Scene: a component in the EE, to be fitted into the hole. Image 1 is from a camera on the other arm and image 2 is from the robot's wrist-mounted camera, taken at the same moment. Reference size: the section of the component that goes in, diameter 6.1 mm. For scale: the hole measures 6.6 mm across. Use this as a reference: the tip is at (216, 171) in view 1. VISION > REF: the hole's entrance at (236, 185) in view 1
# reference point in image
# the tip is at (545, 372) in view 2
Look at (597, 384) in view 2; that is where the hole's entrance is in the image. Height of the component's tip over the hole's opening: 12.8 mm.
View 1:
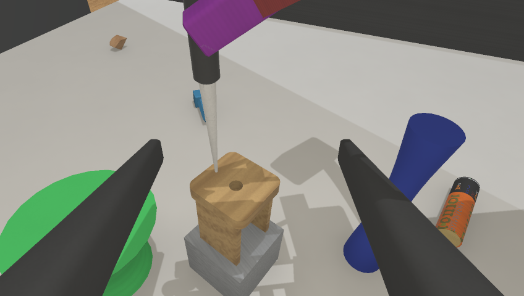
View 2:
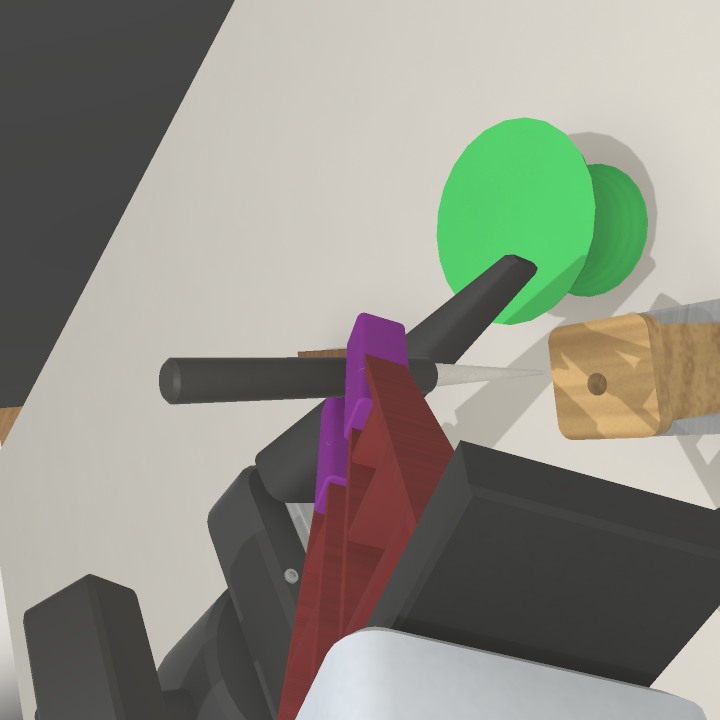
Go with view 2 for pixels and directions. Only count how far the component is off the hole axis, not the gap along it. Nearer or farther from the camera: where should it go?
nearer

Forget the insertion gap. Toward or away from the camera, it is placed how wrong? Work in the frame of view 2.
Too far away from the camera

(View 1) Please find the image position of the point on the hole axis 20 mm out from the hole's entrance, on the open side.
(236, 155)

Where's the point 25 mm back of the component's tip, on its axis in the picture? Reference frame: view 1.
(211, 126)

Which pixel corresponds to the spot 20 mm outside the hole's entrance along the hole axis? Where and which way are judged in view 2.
(553, 389)

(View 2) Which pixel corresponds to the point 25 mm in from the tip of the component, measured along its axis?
(484, 373)

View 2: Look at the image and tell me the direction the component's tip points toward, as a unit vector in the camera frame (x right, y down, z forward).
[0.79, 0.00, 0.61]

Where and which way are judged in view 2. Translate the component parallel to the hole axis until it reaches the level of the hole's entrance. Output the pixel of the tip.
(572, 369)

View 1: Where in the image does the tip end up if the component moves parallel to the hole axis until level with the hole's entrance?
(217, 190)

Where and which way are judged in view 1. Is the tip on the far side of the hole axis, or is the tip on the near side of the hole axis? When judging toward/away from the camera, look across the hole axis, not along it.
Near side

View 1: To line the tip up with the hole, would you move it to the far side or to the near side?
Far side

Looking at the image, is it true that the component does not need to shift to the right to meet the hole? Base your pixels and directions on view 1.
No

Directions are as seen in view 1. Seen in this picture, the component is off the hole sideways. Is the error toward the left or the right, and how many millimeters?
Toward the left, 8.8 mm
